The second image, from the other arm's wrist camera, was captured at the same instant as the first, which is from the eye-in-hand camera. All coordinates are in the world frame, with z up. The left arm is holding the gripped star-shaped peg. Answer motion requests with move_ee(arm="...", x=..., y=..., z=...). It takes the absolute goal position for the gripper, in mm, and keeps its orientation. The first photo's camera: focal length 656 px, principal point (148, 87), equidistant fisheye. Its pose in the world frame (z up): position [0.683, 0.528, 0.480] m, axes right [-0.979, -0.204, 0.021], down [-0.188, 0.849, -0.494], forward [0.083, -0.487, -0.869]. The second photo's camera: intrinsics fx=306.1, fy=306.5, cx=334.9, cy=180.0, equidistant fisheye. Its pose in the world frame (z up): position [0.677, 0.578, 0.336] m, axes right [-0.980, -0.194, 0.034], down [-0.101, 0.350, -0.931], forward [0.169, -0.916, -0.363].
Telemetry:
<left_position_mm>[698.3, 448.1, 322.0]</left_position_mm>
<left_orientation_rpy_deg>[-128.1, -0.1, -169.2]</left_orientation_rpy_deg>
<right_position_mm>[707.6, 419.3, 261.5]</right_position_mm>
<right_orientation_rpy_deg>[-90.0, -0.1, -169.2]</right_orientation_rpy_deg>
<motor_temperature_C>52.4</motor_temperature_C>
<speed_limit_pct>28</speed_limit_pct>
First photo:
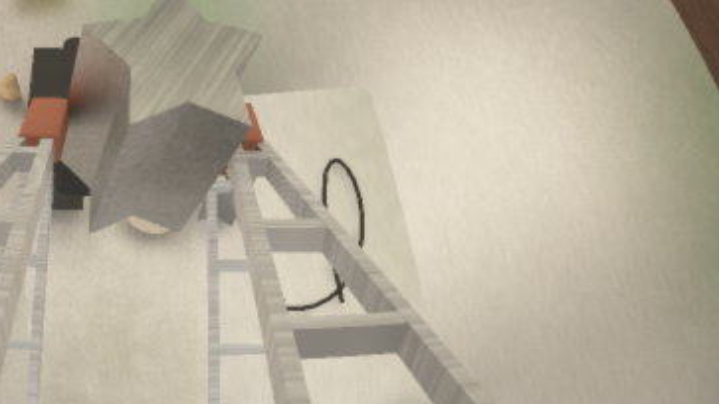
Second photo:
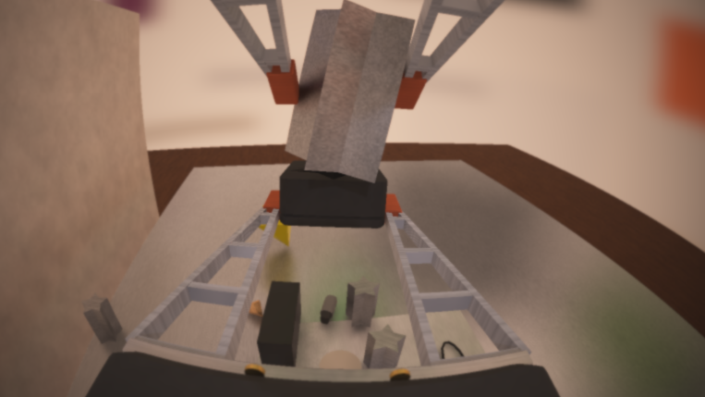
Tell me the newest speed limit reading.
28%
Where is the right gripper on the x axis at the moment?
707.6 mm
